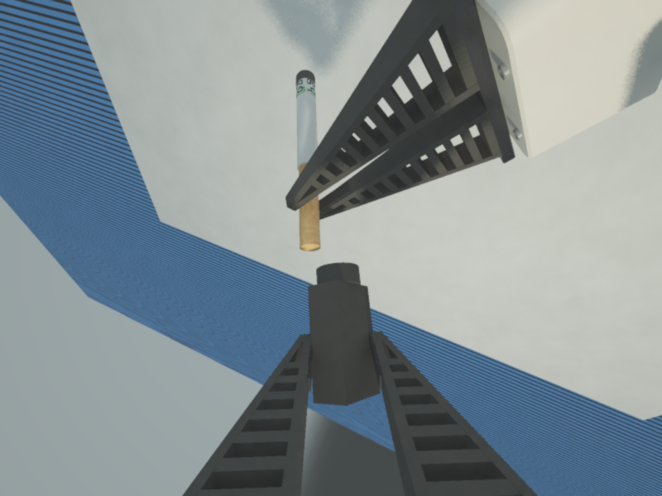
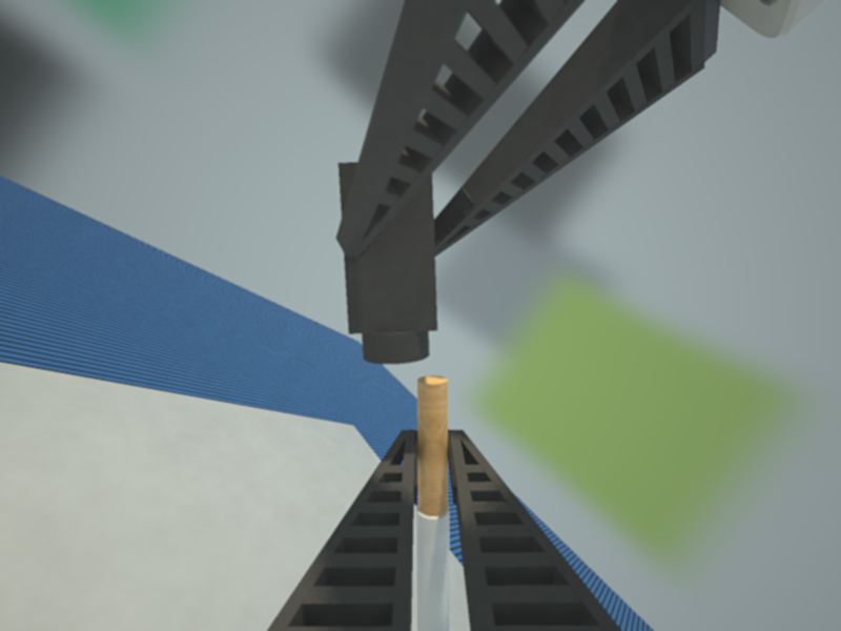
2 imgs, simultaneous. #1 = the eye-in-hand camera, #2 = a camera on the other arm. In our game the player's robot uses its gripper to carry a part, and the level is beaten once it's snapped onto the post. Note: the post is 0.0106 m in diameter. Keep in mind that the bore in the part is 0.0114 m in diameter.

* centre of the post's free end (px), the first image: (310, 247)
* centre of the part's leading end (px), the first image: (337, 268)
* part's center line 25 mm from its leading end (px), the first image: (341, 319)
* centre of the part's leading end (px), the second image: (396, 356)
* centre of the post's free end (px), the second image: (432, 379)
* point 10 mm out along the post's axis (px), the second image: (432, 351)
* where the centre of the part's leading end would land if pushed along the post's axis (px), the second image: (396, 386)
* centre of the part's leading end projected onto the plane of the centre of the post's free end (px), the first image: (336, 249)
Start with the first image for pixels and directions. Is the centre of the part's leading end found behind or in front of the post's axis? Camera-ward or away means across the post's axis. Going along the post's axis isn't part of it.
behind
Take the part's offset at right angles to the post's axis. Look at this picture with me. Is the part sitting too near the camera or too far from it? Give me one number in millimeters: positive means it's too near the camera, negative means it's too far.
-4.6 mm
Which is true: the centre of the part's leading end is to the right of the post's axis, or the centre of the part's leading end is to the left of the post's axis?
right
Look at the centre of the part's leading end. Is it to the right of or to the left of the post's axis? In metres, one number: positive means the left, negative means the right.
-0.0132
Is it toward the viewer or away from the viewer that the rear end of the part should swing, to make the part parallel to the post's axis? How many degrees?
toward, 1°
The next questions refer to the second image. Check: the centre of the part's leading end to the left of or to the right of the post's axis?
left
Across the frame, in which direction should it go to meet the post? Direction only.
right
